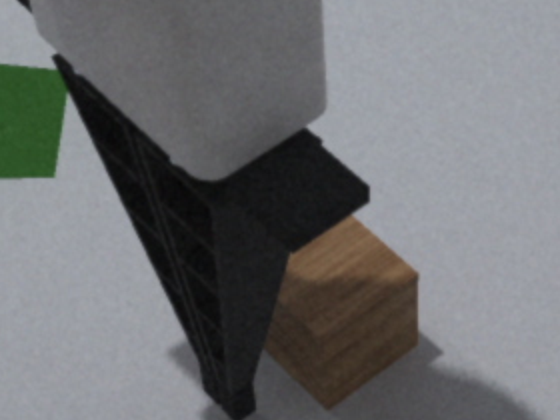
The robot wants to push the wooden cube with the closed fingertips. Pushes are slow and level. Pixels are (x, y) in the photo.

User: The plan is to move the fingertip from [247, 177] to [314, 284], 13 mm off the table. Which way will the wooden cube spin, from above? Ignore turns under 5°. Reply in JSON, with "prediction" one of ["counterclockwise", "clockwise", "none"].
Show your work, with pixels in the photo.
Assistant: In the photo, it goes mostly down.
The center of mass is at [332, 306]. Projected to the push's height, it's at [332, 313].
The push's line passes through the center of mass.
Pushing down, through the center of mass, slides it with almost no turn.
Answer: {"prediction": "none"}
